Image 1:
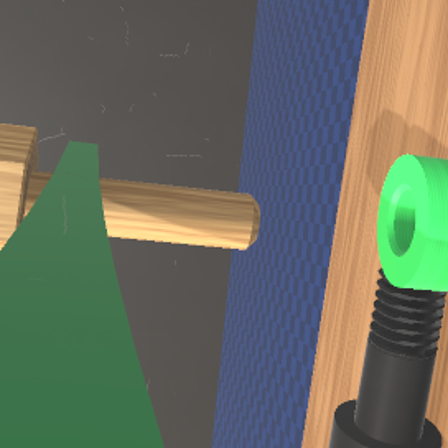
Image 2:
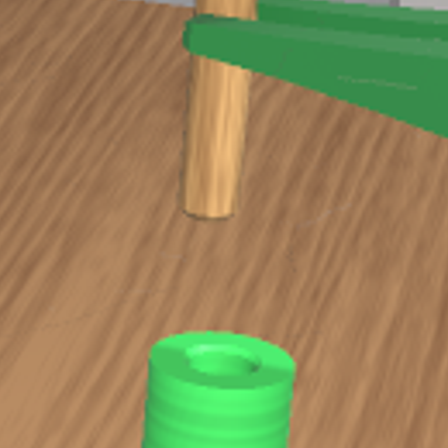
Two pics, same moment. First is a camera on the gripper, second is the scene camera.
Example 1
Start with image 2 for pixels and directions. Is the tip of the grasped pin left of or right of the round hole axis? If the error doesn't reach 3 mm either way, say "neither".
left

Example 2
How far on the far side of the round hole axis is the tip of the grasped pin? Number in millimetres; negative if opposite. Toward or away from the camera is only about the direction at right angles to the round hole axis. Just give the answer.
-4
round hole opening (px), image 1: (401, 219)
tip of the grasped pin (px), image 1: (255, 222)
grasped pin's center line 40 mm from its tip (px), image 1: (49, 201)
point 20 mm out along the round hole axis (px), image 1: (303, 209)
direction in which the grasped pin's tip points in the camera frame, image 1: [0.98, 0.12, 0.16]
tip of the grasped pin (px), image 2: (207, 214)
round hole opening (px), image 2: (222, 359)
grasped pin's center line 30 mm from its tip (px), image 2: (221, 50)
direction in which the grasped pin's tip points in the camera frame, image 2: [-0.08, 0.98, 0.16]
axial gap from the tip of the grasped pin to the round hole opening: 28 mm
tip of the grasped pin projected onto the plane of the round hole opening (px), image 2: (194, 365)
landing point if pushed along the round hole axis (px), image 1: (390, 236)

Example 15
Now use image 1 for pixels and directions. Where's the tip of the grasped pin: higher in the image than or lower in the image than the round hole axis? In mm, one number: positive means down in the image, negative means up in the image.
4

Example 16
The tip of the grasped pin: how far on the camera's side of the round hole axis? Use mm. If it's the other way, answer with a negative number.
-5
